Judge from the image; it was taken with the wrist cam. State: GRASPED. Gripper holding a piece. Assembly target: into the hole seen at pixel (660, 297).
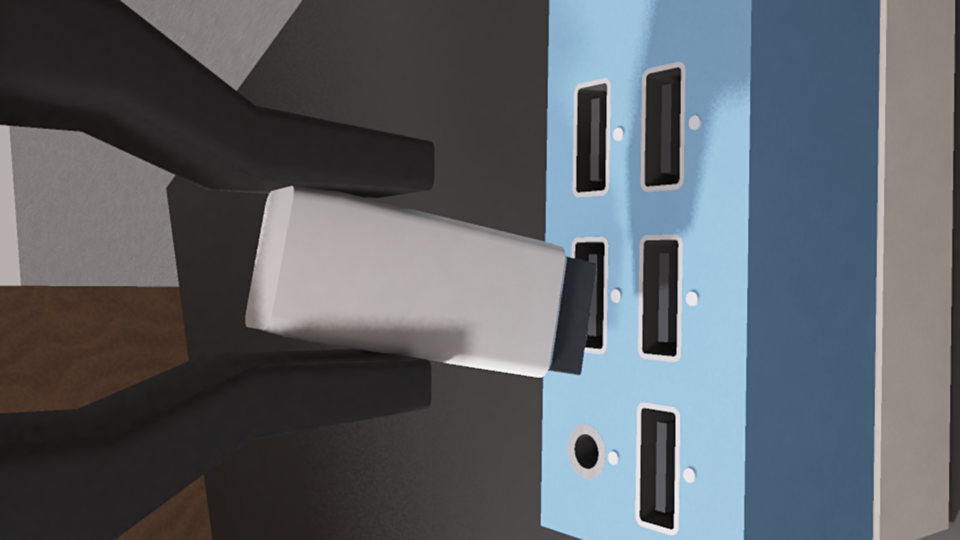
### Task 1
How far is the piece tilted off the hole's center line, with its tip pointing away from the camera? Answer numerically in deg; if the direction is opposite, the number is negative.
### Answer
-8.0
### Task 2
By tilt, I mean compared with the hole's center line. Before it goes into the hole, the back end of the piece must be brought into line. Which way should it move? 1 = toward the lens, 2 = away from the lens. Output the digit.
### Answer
1
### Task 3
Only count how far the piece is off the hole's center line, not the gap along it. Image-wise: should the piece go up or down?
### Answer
Up
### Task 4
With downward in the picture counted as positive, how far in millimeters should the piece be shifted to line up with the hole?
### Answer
-3.0 mm
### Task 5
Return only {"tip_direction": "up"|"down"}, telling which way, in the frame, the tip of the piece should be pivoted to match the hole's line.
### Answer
{"tip_direction": "up"}
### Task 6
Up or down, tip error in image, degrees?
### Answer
Down 10.1°
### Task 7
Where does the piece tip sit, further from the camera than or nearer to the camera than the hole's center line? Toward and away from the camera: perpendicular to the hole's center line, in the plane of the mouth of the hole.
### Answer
further
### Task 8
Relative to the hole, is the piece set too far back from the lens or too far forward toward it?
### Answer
Too far back from the lens, 6.9 mm.
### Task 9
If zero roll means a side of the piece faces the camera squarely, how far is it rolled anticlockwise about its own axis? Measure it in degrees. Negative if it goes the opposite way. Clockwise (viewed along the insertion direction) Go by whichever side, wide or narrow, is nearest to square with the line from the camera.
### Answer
+4.6
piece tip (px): (577, 318)
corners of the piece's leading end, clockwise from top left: (573, 264), (598, 263), (582, 376), (558, 372)
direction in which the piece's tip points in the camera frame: [0.85, 0.19, 0.49]
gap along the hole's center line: 10.5 mm
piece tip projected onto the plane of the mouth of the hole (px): (626, 317)
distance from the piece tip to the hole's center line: 7.6 mm
